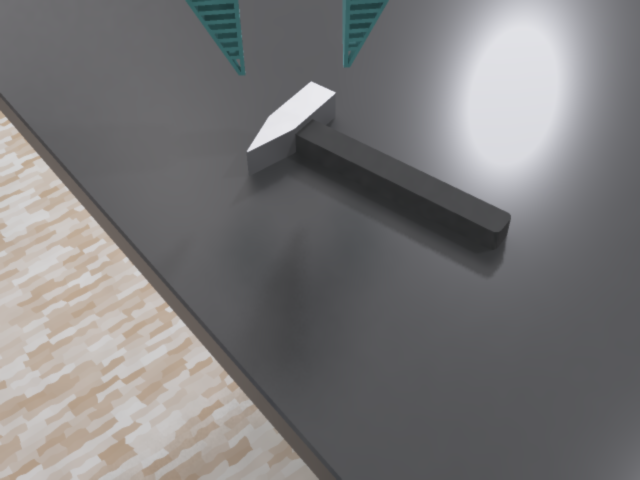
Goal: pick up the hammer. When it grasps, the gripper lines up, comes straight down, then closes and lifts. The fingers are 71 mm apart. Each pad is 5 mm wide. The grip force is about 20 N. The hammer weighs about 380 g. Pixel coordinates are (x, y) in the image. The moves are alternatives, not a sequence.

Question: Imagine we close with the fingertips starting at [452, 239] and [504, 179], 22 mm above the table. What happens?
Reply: The fingers miss it, and close on air.

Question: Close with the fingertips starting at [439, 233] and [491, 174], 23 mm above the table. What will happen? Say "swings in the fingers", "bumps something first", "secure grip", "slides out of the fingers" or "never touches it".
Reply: never touches it
